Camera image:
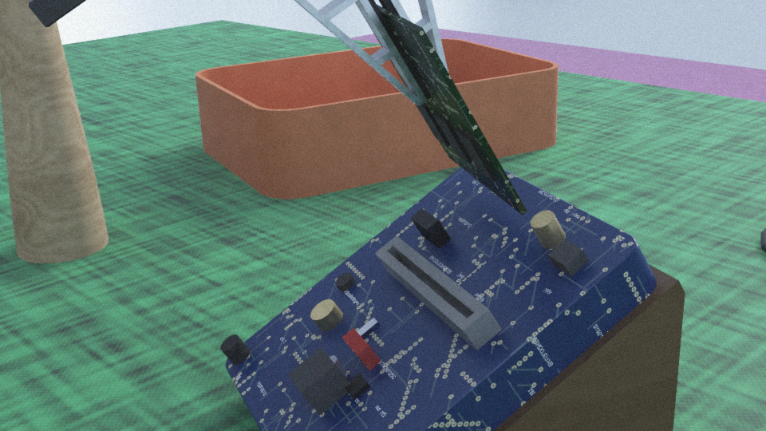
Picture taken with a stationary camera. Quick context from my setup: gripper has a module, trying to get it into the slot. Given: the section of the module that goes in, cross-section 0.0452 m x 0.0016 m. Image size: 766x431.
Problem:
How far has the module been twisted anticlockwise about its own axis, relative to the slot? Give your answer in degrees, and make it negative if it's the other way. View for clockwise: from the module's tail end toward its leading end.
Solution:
-5
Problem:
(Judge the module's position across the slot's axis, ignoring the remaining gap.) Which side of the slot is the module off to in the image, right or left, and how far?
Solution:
Right, 26 mm
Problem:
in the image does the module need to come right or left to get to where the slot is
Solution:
left
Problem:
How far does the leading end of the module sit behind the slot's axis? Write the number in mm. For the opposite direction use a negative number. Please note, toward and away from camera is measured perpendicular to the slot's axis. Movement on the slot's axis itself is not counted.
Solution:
21
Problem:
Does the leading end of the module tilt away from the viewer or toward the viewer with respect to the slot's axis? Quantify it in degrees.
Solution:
away, 1°
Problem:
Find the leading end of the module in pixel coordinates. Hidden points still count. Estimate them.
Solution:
[485, 182]
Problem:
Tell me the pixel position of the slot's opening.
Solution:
[426, 278]
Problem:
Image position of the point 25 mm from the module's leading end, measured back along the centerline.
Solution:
[443, 111]
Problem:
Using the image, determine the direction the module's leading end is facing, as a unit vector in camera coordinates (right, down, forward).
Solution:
[0.49, 0.72, 0.50]
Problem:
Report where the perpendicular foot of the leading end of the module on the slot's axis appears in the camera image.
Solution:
[423, 273]
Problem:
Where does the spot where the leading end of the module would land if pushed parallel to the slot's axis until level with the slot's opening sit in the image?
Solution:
[488, 187]
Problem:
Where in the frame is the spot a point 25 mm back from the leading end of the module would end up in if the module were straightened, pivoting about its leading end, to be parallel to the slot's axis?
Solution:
[442, 111]
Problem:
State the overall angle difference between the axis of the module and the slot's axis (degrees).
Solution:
1°
